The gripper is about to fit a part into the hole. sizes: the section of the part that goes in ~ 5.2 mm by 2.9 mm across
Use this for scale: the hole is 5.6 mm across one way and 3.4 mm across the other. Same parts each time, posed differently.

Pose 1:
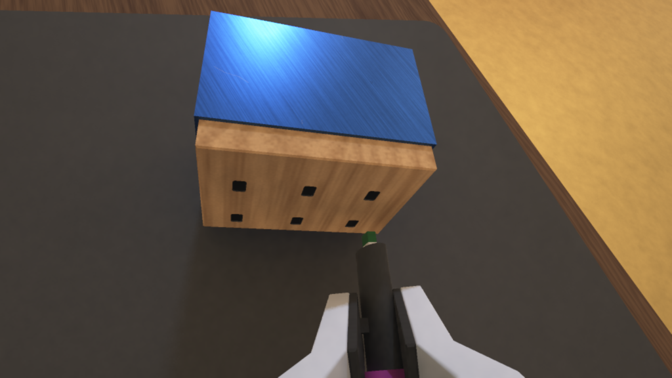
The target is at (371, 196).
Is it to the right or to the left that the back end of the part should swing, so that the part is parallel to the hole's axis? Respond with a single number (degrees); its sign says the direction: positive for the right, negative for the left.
0
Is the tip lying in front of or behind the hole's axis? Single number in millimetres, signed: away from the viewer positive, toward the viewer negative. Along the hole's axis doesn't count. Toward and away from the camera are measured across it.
5.9
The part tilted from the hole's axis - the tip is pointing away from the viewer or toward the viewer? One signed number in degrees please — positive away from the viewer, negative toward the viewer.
-2
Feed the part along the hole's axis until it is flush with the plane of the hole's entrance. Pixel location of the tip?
(364, 205)

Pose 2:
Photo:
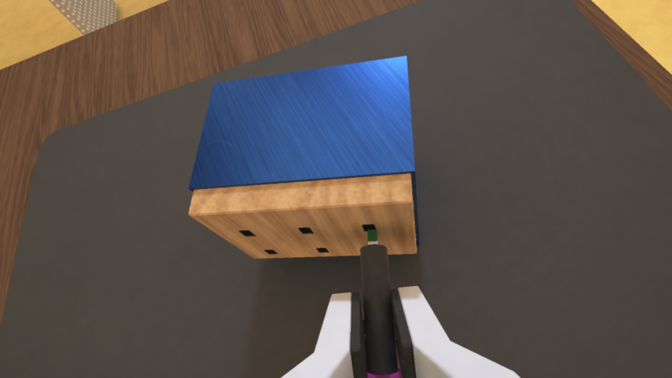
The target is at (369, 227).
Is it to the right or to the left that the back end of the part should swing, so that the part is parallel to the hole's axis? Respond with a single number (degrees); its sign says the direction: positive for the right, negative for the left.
-3
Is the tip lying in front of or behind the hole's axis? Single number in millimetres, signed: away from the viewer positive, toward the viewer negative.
1.0
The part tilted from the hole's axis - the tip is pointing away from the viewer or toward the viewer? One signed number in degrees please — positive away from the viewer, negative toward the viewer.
-6
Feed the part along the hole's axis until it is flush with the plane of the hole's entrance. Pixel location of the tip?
(372, 229)

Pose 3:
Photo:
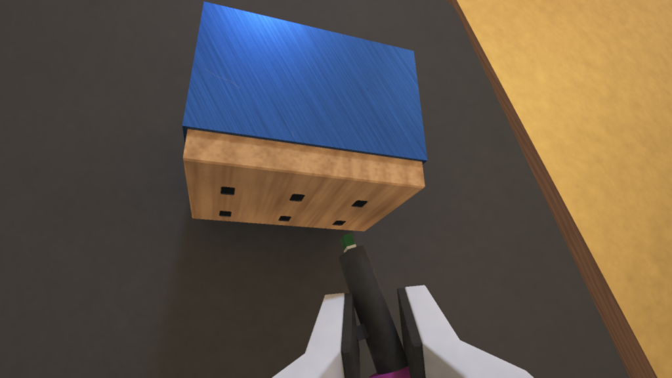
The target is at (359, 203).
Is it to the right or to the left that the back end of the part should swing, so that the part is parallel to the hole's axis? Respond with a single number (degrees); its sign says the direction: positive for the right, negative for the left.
-18
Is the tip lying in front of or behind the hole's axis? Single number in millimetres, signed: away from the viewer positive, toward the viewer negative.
0.5
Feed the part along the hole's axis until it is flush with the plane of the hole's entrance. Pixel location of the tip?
(344, 204)

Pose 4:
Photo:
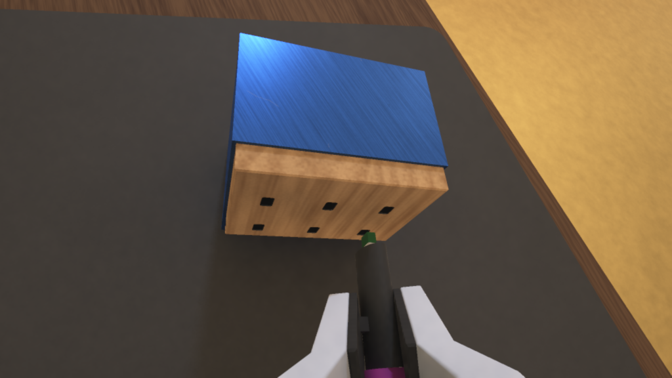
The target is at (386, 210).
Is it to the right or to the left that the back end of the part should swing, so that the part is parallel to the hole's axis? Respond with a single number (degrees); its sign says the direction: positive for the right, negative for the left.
0
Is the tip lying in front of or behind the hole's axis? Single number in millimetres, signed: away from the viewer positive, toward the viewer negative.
-5.0
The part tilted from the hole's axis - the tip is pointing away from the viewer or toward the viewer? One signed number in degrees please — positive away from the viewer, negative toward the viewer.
3
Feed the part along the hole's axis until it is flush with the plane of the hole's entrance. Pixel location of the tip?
(364, 207)

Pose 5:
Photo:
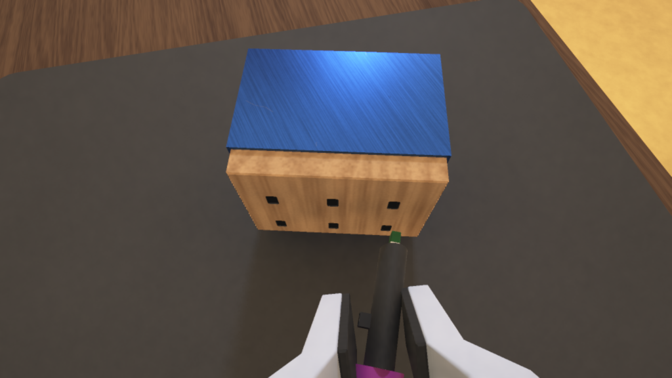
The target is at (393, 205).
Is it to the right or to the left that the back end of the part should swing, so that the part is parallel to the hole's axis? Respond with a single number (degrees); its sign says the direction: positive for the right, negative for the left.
8
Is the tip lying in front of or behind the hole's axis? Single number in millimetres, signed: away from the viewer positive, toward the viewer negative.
-1.7
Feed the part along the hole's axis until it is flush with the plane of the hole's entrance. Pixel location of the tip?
(394, 203)

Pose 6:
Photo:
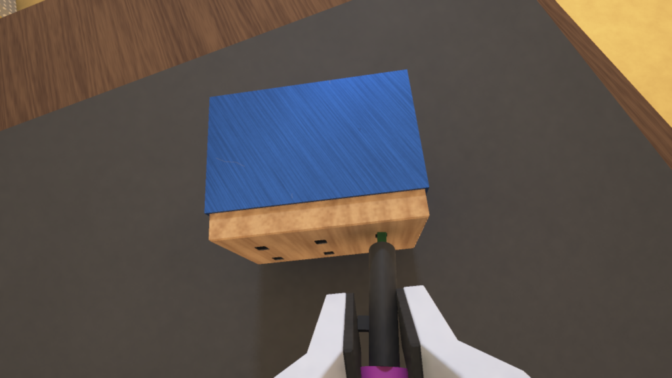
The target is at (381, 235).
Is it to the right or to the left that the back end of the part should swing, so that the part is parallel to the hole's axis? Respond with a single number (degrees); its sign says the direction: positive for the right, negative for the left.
6
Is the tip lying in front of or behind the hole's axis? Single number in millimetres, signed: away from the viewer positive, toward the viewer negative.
-4.0
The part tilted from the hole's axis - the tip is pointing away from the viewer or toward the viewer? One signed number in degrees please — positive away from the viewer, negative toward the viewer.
12
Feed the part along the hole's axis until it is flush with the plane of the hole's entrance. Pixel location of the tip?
(381, 232)

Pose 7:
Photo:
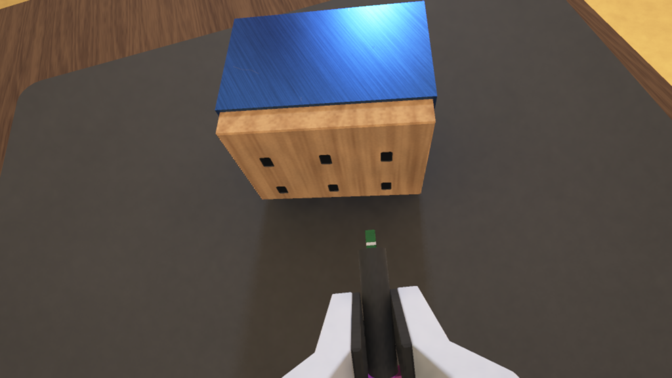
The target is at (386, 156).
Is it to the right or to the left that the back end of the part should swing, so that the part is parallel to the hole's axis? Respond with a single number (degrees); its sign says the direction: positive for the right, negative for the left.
-4
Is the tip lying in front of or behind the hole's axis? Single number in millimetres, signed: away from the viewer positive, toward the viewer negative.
0.3
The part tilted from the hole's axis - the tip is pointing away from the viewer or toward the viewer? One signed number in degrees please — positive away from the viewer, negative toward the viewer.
-14
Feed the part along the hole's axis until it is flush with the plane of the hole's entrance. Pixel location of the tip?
(368, 158)

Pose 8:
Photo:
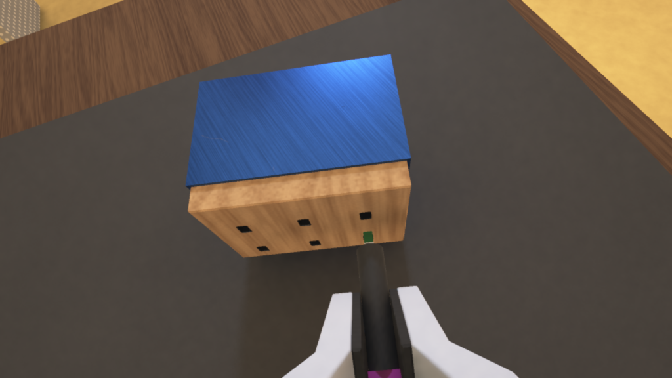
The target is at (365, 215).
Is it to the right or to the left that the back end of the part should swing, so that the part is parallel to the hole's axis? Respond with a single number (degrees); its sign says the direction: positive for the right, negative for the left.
0
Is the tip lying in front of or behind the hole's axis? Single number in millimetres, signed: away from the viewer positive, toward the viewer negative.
0.0
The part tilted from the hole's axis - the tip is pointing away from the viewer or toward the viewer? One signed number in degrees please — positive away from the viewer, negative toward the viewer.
0
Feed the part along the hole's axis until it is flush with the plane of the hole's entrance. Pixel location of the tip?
(365, 215)
